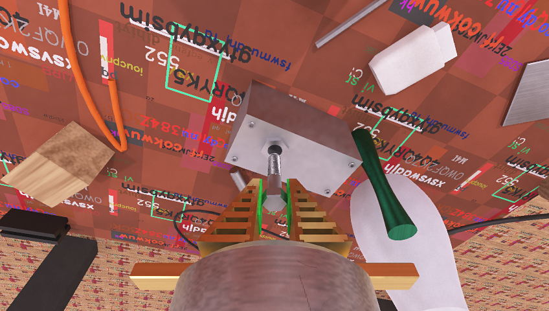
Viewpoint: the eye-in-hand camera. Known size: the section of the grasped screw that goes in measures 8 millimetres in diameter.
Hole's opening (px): x=274, y=150
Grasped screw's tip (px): x=274, y=157
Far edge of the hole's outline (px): x=274, y=156
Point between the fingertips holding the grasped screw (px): x=274, y=188
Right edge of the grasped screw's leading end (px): x=280, y=157
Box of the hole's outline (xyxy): [267, 144, 282, 156]
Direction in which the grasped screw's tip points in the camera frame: [0.00, -0.63, 0.77]
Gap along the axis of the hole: 6.4 mm
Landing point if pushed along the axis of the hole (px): x=274, y=151
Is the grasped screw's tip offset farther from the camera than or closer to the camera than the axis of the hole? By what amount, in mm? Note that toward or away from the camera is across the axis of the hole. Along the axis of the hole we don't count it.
Farther, 0.6 mm
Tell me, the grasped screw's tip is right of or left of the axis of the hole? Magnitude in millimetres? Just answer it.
Left, 0.4 mm
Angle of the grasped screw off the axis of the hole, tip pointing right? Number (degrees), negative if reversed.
0
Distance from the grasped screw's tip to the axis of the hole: 0.7 mm
